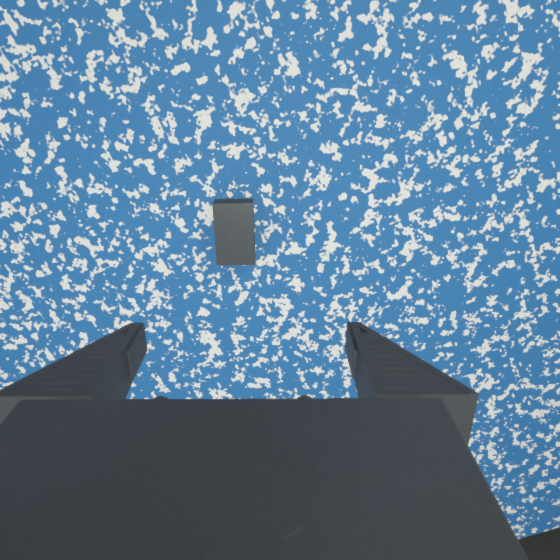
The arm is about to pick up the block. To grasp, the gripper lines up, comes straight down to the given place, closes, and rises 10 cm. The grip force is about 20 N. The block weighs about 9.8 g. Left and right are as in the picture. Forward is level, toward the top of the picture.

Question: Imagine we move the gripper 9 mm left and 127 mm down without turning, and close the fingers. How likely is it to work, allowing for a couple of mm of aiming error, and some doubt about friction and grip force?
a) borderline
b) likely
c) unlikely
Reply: a
